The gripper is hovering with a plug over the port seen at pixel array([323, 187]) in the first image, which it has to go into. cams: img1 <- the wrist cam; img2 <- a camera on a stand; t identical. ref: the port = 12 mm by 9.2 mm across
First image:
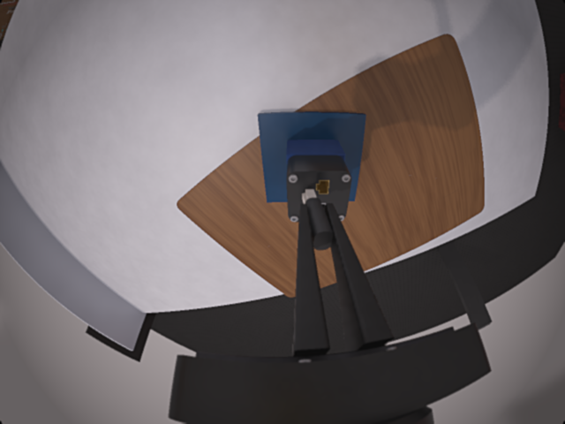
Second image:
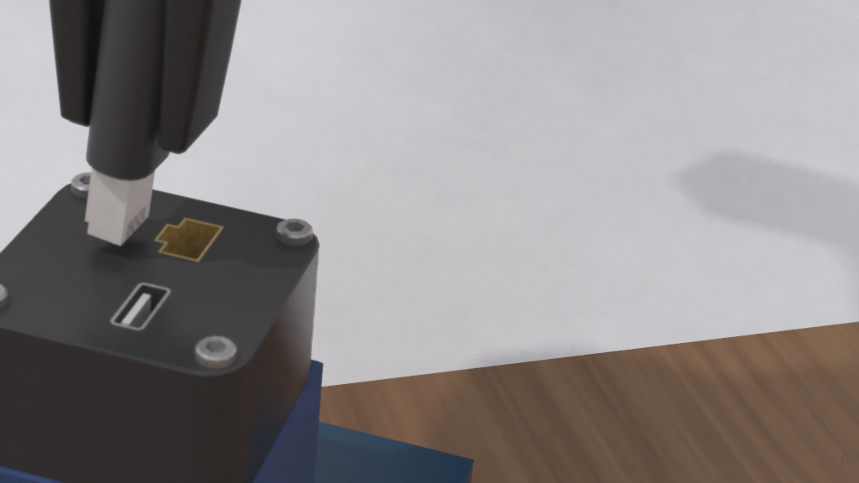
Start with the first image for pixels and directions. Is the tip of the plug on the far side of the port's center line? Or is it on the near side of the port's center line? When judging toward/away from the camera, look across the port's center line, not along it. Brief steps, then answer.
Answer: The first image: leading end at (309, 195), port at (323, 187)
The second image: leading end at (118, 225), port at (191, 239)
Let g be the gap along the axis, d the offset away from the first image's camera, and s the offset to the right in the first image
s ≈ -12.9 mm
In the first image it looks 4.1 mm out along the axis: 0.54 g + 0.84 d + 0.06 s = 4.1
In the second image it looks 2.2 mm out along the axis: 0.84 g - 0.53 d - 0.11 s = 2.2
Solving: g = 3.3 mm, d = 3.7 mm
Final answer: far side
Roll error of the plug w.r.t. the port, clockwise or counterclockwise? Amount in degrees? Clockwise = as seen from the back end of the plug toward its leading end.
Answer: clockwise, 2°
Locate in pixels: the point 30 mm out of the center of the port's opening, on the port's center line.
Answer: (328, 210)
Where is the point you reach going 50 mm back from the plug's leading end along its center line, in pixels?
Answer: (322, 238)
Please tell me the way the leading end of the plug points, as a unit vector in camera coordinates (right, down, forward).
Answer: [-0.08, -0.61, 0.79]
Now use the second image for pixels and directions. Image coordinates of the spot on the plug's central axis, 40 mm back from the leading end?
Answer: (145, 33)
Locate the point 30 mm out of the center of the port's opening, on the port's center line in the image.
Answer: (194, 96)
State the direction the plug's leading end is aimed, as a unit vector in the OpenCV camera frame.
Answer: [-0.22, 0.82, 0.54]
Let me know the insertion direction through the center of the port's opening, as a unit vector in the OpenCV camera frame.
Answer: [-0.10, 0.84, 0.53]
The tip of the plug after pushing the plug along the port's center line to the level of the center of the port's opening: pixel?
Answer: (118, 240)
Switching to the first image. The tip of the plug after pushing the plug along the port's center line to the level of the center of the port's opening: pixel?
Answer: (308, 193)
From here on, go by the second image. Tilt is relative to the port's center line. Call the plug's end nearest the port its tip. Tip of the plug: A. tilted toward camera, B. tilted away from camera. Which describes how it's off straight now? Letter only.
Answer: B
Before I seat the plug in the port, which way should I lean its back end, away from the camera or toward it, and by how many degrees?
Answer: Away from the camera, by 2 degrees.
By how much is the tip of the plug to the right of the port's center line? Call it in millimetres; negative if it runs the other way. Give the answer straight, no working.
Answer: -13.4
